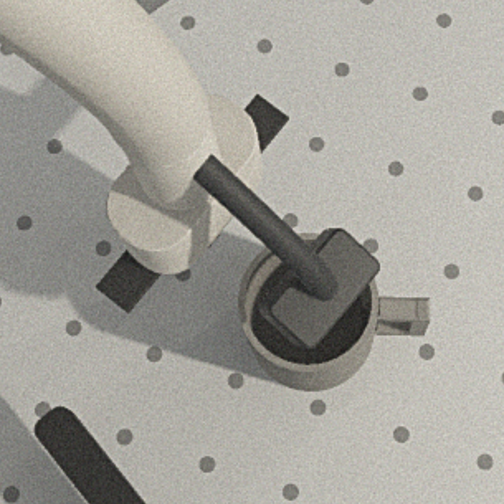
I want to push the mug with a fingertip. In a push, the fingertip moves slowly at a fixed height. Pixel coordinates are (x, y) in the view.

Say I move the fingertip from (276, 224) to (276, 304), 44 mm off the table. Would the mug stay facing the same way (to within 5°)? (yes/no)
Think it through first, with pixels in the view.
In the view, it goes mostly down.
The center of mass is at (321, 317).
The push's line passes left of the center of mass.
Pushing down, left of the center of mass, turns it counterclockwise.
Answer: no
